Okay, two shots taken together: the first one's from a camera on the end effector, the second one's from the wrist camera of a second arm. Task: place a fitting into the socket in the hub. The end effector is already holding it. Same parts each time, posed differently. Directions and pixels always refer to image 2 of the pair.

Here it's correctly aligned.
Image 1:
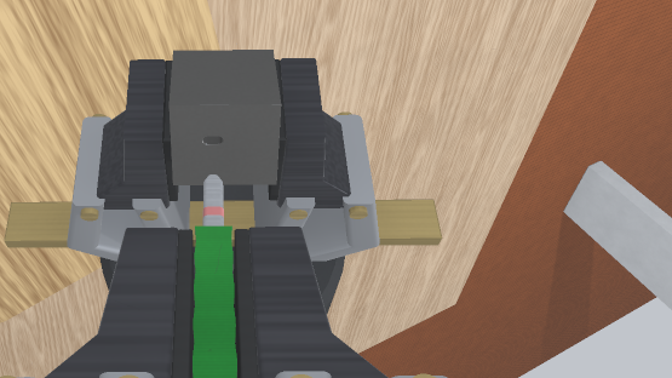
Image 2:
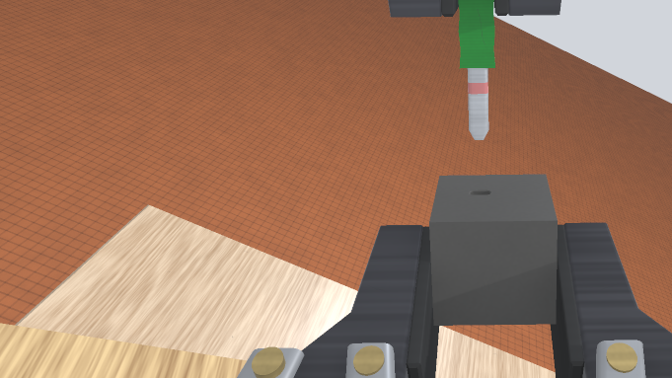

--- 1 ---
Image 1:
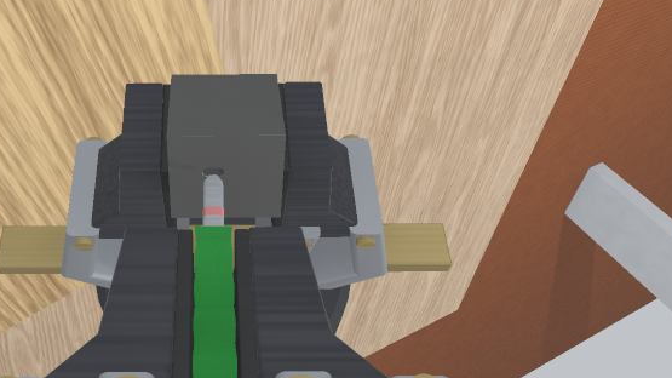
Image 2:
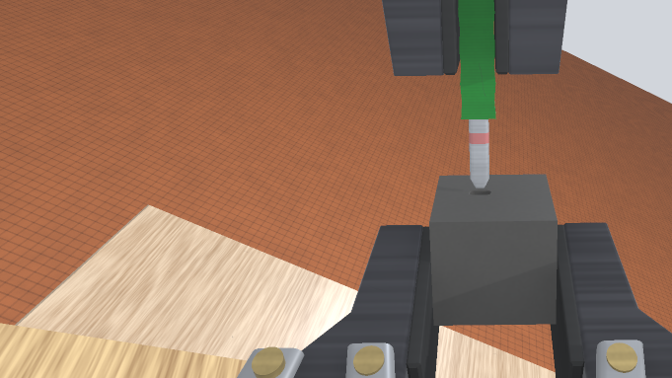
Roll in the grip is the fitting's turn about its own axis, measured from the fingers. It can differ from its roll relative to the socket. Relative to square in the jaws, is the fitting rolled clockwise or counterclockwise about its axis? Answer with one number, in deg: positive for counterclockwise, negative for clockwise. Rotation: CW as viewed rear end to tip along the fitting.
0
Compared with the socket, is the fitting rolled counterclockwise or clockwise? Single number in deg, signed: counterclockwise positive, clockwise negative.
0
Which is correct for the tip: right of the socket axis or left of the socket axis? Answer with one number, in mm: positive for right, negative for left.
0.0

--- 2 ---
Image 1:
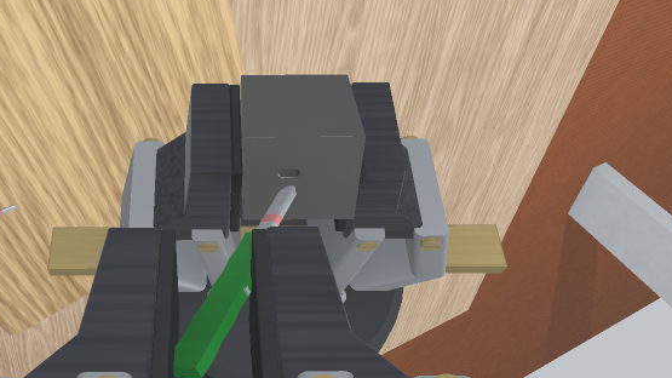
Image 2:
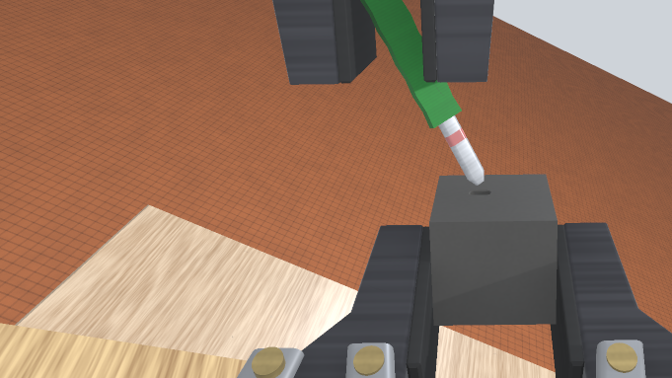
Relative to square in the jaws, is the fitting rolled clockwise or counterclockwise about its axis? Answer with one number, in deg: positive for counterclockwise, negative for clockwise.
+31
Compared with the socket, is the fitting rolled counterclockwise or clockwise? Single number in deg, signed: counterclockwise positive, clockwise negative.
+31
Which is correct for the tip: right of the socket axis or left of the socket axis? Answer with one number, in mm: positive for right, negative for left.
0.0

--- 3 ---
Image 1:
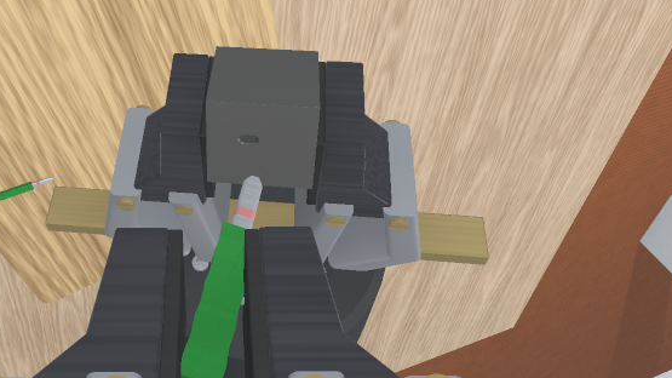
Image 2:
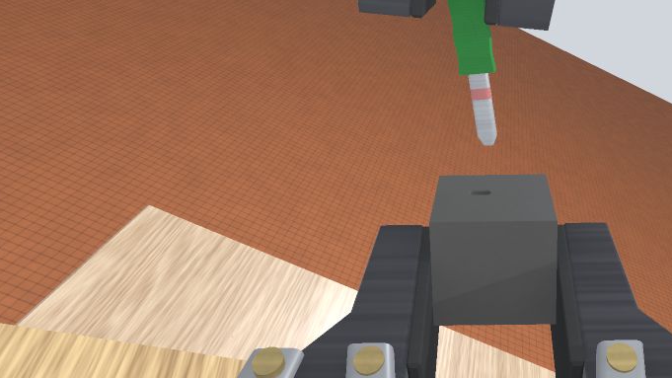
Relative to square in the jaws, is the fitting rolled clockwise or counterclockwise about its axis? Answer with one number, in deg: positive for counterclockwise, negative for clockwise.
-12
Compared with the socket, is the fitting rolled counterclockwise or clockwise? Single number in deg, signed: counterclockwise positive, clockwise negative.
-13
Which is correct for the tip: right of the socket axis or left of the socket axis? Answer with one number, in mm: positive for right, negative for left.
+1.9
